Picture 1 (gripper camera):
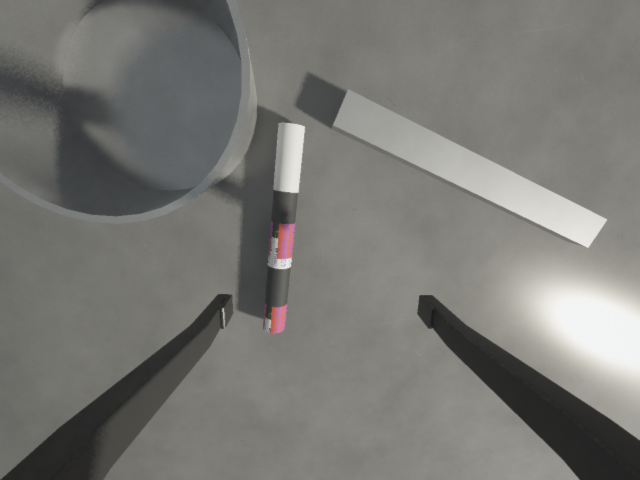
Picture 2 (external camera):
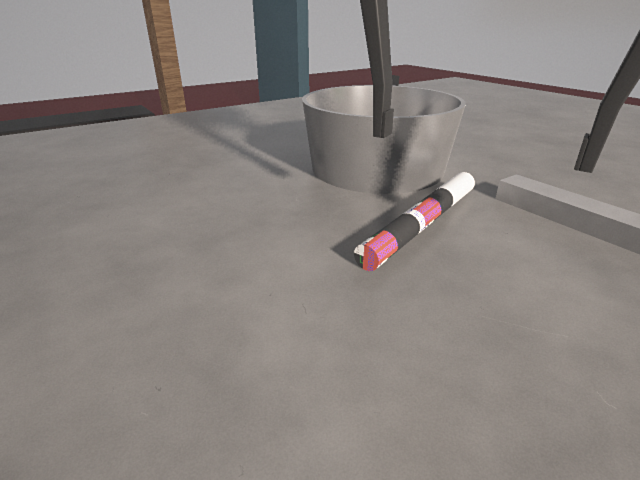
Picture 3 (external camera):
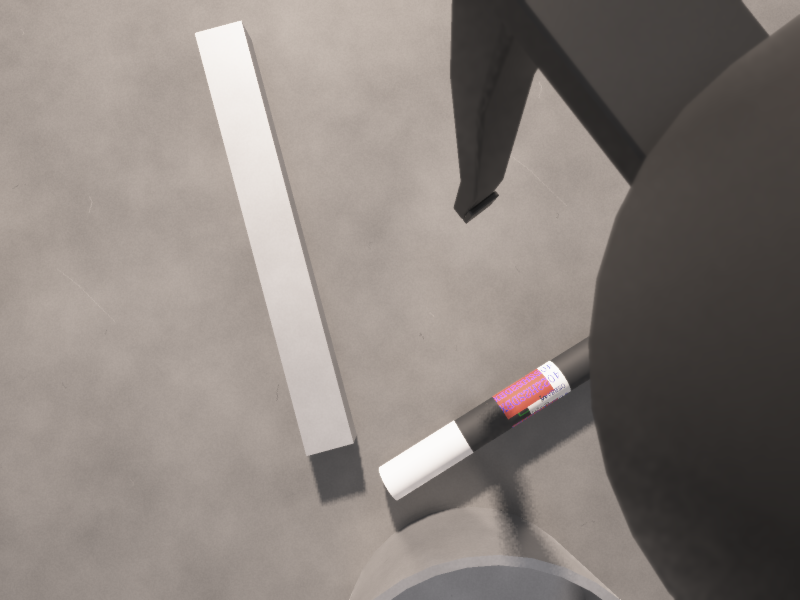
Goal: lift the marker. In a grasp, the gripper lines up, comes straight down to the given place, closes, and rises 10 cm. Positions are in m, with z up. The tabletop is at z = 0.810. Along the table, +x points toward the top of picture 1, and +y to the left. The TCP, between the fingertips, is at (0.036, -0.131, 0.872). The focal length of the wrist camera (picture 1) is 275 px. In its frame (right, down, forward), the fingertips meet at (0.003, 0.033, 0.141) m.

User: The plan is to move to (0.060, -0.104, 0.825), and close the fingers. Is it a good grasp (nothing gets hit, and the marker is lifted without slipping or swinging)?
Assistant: No
